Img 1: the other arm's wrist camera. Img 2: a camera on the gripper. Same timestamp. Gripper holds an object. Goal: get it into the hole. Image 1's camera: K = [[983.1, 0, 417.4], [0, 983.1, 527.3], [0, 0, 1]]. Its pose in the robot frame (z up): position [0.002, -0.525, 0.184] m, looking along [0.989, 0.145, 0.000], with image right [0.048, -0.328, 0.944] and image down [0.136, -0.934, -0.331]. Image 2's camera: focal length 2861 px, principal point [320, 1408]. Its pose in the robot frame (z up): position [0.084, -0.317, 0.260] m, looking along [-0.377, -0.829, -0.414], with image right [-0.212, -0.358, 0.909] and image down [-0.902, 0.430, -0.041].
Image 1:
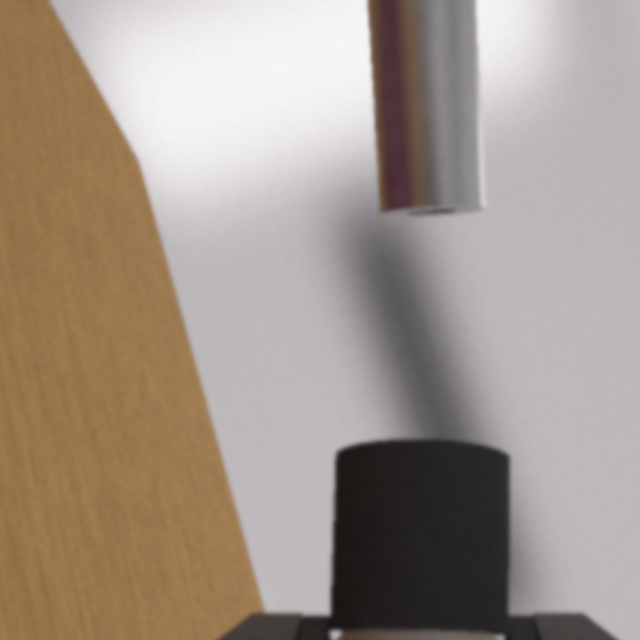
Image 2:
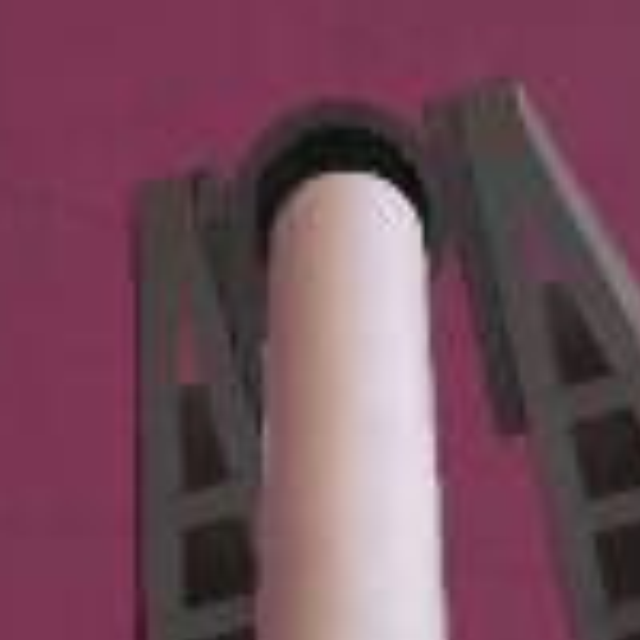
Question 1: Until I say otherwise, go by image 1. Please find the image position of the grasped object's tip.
[432, 211]
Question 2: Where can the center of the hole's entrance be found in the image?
[422, 458]
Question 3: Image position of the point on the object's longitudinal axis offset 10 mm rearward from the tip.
[426, 86]
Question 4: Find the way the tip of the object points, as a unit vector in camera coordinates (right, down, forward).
[0.06, 0.97, 0.22]
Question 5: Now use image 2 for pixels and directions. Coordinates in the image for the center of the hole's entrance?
[338, 221]
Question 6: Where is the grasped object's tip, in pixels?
[347, 249]
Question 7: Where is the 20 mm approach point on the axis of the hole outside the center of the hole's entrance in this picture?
[334, 223]
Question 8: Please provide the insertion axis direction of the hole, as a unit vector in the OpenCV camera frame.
[0.02, -0.39, 0.92]
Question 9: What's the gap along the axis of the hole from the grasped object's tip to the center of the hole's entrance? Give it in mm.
21 mm
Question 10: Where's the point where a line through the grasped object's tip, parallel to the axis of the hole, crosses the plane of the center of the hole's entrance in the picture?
[350, 244]
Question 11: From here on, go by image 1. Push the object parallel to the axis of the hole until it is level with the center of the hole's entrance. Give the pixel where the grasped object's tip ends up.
[427, 454]
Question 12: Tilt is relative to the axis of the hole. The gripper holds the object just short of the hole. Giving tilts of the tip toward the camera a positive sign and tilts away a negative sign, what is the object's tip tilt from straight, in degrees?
-20.5°
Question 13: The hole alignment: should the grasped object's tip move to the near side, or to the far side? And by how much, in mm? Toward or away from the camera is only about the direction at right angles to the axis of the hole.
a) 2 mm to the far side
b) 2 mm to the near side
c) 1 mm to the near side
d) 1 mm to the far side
a
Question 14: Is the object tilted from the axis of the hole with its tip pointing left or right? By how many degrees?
Right, 4.5 degrees
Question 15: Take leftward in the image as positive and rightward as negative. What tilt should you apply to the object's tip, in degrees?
4.5°
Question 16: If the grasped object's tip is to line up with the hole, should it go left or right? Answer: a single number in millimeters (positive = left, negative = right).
0
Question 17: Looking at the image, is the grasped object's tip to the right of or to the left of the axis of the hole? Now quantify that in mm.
0 mm
